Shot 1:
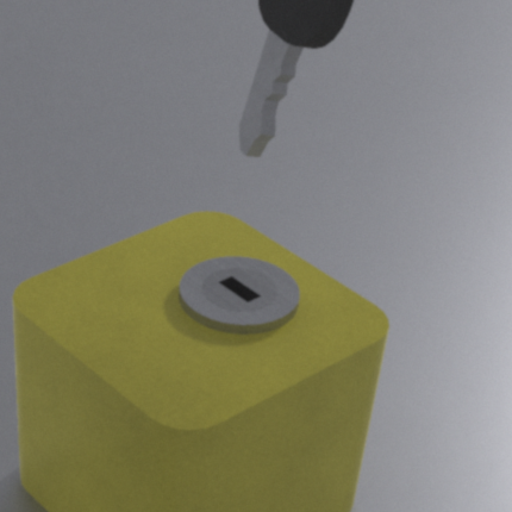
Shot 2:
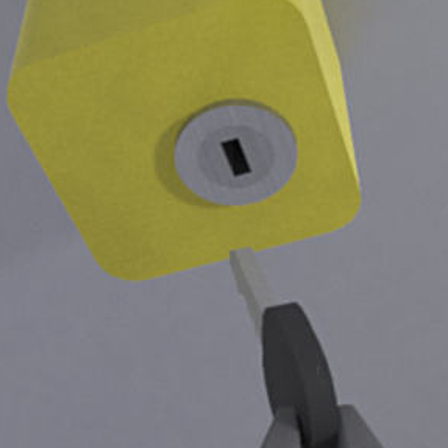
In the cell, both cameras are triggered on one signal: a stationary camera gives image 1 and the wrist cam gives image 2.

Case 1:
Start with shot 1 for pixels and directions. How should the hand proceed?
Tilt the gripped key's back end 12° to the left and 9° toward the viewer, pivoting on its tip. Roll it 18° anticlockwise, as seen from its back end. Shift the gripped key 0.5 mm to the right. Then guide it straight in.
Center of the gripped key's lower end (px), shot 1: (249, 153)
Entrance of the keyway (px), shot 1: (239, 289)
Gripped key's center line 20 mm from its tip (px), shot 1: (290, 29)
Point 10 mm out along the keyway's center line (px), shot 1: (244, 239)
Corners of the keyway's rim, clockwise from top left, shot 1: (217, 282), (231, 276), (261, 296), (247, 302)
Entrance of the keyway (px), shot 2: (236, 157)
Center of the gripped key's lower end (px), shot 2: (237, 254)
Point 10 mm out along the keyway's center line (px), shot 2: (237, 194)
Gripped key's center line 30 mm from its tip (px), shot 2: (299, 394)
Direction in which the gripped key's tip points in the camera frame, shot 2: [-0.26, -0.66, 0.70]
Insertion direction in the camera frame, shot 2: [-0.02, -0.71, 0.70]
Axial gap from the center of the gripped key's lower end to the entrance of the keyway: 25.3 mm
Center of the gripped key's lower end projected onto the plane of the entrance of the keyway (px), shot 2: (234, 154)
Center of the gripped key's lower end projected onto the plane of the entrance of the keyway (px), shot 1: (236, 287)
